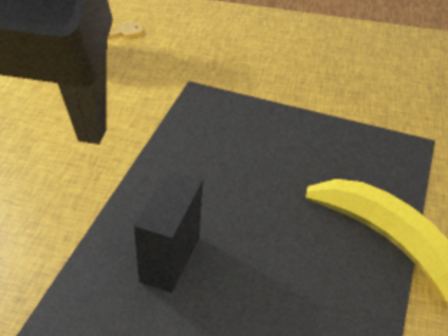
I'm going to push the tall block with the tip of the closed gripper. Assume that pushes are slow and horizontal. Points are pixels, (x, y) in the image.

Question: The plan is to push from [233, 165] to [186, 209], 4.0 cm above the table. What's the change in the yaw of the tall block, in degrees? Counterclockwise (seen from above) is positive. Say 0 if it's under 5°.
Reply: 0
